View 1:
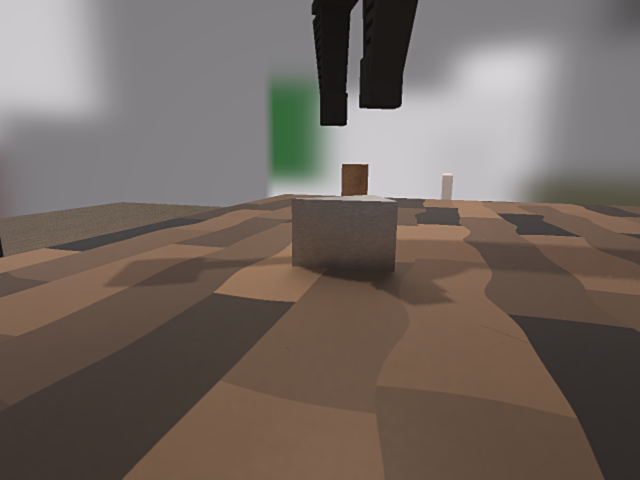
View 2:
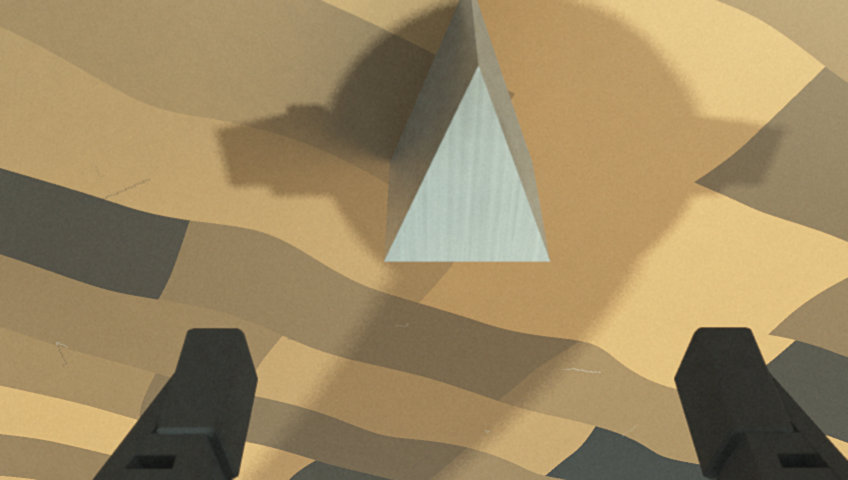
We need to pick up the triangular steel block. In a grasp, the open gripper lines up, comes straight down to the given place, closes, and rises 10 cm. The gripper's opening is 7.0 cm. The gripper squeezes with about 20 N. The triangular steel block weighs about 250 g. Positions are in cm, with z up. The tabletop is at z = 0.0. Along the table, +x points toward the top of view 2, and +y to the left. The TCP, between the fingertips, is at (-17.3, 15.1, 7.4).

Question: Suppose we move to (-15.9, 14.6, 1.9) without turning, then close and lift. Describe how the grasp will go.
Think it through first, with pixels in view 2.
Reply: Open fingertips: (314, 92) and (657, 90)
Their height above the table: 1.9 cm
Way in: clear.
The fingers overlap it by 1.6 cm from their tips.
Width at the pads: 1.5 cm
Once gripped, the pads press on it about 20° from head-on.
Weight: about 250 g
Center of mass: (466, 154), 1.7 cm horizontally from the middle of where it's gripped
The pads can hold that.
Answer: It's held firmly, and lifts cleanly.

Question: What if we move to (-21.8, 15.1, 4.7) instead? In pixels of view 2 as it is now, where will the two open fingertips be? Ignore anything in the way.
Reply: (305, 371) and (602, 371)

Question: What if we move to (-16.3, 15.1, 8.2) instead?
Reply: (229, 354) and (714, 353)

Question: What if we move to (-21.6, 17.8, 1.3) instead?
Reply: (220, 263) and (479, 263)

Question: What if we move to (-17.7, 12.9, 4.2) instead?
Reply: (394, 233) and (744, 232)
